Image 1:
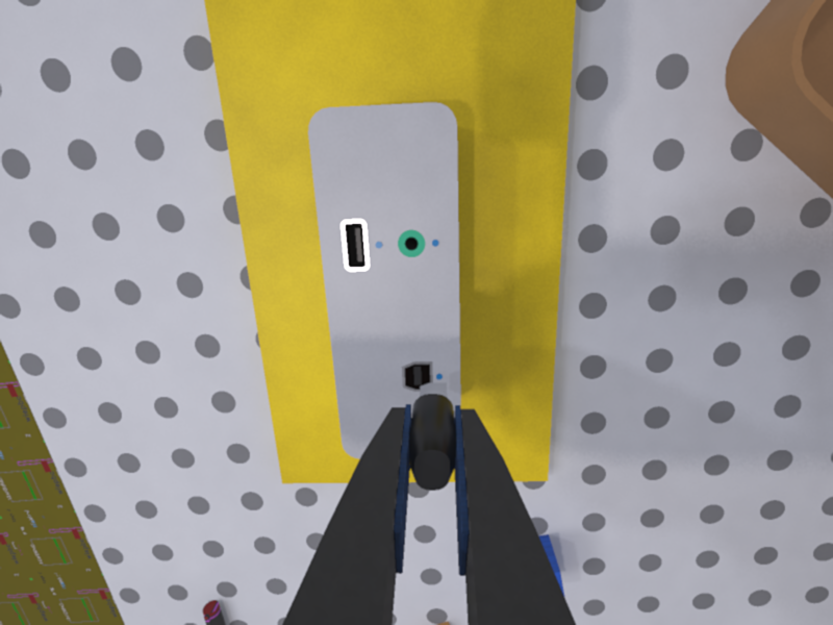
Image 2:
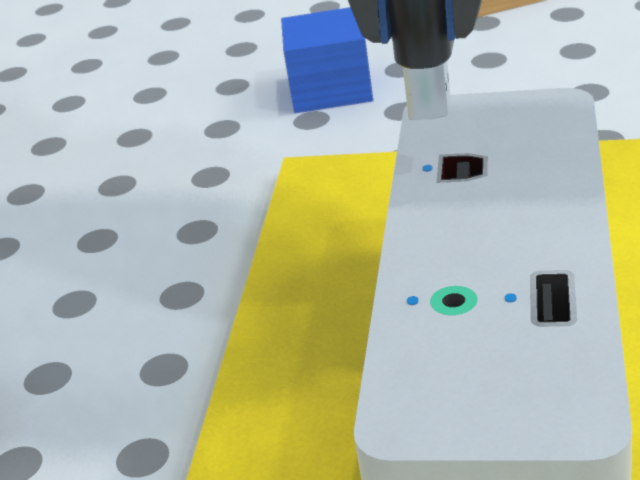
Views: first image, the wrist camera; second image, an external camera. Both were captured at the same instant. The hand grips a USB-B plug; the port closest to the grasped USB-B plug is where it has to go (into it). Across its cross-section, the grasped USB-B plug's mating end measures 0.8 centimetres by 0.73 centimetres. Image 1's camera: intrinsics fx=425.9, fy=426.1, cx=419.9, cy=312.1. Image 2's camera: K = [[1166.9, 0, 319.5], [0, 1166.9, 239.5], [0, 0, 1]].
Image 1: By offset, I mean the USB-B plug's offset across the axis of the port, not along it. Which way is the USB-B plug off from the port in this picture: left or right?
right
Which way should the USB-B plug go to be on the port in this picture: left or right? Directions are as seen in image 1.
left
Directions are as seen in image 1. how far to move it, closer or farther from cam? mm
farther, 1.3 mm
